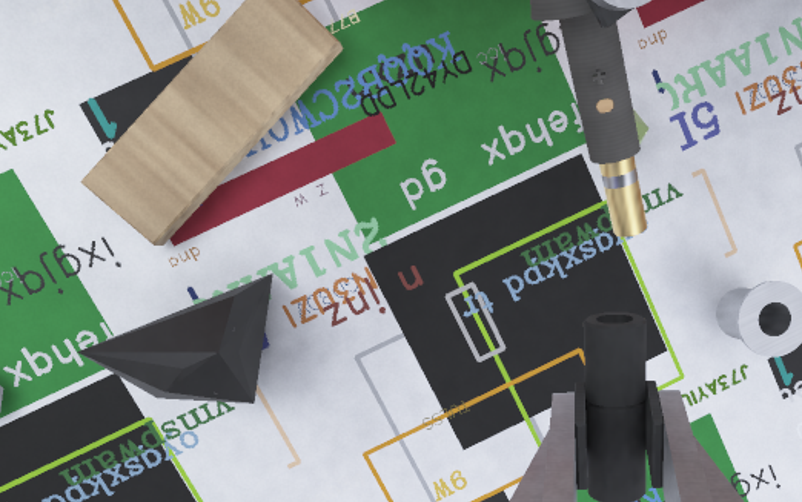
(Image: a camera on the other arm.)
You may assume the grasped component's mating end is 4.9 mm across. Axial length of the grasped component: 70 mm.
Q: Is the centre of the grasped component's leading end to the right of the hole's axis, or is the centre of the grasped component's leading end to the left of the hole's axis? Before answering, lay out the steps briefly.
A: Tip at (630, 230), hole at (614, 318)
Gap along the axis ≈ 12.6 mm
Pushed straight in, it lands at (631, 317)
Its miss has a component of 16.4 px right
Scale that way ≈ 6.79 px/mm
Offset = 16.4 / 6.79 = 2.4 mm
=> right
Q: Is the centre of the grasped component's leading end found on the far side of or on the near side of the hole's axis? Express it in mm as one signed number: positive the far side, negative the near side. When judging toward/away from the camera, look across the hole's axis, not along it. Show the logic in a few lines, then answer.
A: Tip at (630, 230), hole at (614, 318)
Gap along the axis ≈ 12.6 mm
Pushed straight in, it lands at (631, 317)
Its miss has a component of 1.5 px to the far side
Scale that way ≈ 1.63 px/mm
Offset = 1.5 / 1.63 = 0.9 mm
=> +0.9
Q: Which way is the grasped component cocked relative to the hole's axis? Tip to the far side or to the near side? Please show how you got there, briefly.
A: If it were straight, the grasped component would be seen about 82° from end-on
It's seen about 68° from end-on
Its back end leans 82 - 68 = 14° to the near side, so its tip points to the far side
=> far side
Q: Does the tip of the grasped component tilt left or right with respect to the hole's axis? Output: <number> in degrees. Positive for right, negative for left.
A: +11
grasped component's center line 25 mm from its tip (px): (593, 46)
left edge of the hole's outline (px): (595, 319)
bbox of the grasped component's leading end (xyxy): [614, 222, 647, 237]
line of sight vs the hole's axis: 76°
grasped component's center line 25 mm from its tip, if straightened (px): (629, 37)
